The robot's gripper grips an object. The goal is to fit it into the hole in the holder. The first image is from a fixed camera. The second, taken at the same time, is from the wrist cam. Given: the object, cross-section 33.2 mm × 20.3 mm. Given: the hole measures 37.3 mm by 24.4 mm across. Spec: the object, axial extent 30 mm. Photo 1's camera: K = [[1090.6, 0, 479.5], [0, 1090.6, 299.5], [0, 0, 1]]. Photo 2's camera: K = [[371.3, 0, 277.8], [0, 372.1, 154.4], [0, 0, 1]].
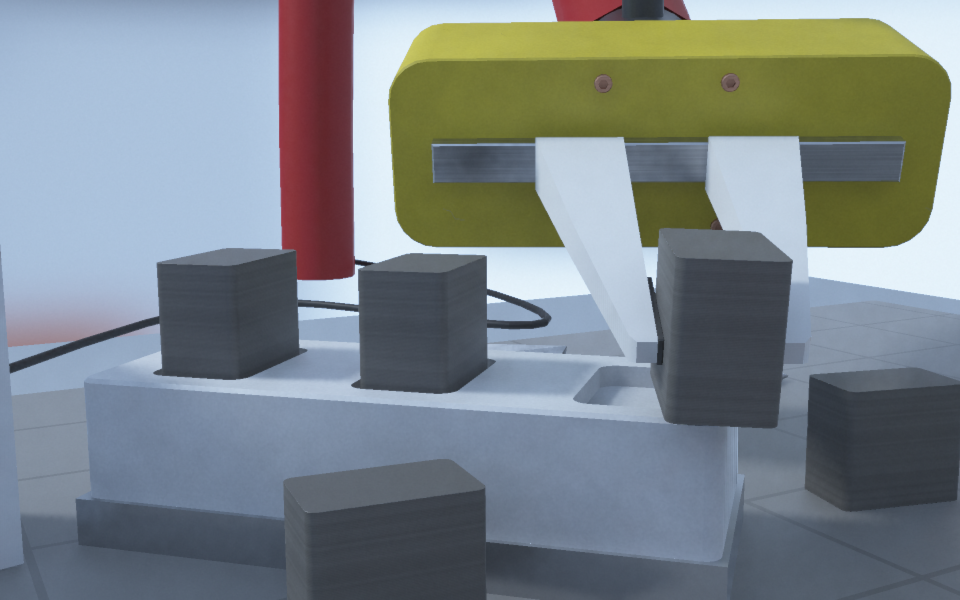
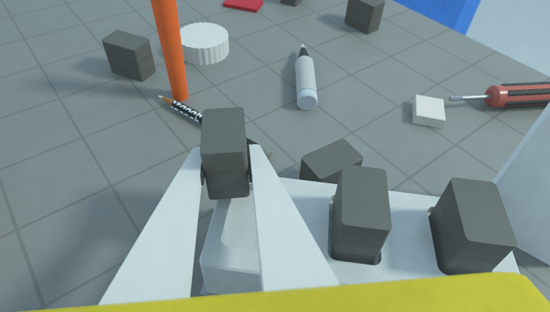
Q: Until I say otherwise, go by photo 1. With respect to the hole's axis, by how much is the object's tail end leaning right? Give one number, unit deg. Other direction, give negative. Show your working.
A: Bottom at [709, 397]
30 mm back along its center line: [721, 244]
If it were straight, that would be at [713, 243]
The difference has a component of 7.3 px right
At about 5.43 px/mm, that's 7.3 / 5.43 = 1.3 mm
Its tail end leans asin(1.3 / 30) = 2° that way, so its bottom points left
Answer: 2
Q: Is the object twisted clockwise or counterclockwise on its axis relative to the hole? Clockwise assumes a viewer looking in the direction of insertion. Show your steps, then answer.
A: Across its bottom, its midline runs from [656, 395] to [762, 400]
Matched to the hole, that would run from [656, 392] to [763, 403]
So it's rolled about 13° counterclockwise
Answer: Counterclockwise
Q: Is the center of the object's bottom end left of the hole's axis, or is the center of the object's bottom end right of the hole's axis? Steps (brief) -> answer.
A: Bottom at [709, 397], hole at [642, 385]
Gap along the axis ≈ 3.3 mm
Pushed straight in, it lands at [708, 414]
Its miss has a component of 66.8 px right
Scale that way ≈ 4.96 px/mm
Offset = 66.8 / 4.96 = 13.5 mm
Answer: Right
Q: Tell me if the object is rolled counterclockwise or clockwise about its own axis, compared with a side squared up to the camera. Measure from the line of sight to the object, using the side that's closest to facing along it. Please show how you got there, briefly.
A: Across its bottom, its midline runs from [656, 395] to [762, 400]
Square to the camera, that would run from [656, 393] to [763, 402]
So it's rolled about 9° counterclockwise
Answer: Counterclockwise
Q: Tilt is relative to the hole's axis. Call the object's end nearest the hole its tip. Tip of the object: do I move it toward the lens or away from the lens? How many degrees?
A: Toward the lens, 4°
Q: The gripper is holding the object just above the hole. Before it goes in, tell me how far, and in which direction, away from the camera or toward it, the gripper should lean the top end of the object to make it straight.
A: 4 degrees, away from the camera
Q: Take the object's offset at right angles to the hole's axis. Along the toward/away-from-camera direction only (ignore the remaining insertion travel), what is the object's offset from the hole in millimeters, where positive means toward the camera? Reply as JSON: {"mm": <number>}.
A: {"mm": 22.0}
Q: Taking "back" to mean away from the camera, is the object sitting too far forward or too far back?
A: too far forward
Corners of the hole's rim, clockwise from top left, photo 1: [602, 364], [707, 370], [690, 410], [569, 402]
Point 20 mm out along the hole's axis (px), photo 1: [644, 294]
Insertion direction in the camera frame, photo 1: [0.01, 0.99, 0.15]
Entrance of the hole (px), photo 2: [252, 214]
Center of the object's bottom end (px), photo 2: [229, 174]
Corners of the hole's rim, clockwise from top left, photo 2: [235, 181], [281, 187], [272, 251], [219, 244]
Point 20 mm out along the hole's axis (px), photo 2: [252, 188]
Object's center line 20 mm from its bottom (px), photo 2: [225, 145]
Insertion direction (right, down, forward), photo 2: [-0.04, 0.69, 0.72]
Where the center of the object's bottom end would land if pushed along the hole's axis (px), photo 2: [229, 178]
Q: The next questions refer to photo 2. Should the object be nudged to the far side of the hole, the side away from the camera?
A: No
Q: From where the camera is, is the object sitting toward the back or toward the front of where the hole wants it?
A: back
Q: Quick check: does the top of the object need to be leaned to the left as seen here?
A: No.
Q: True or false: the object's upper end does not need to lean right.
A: false
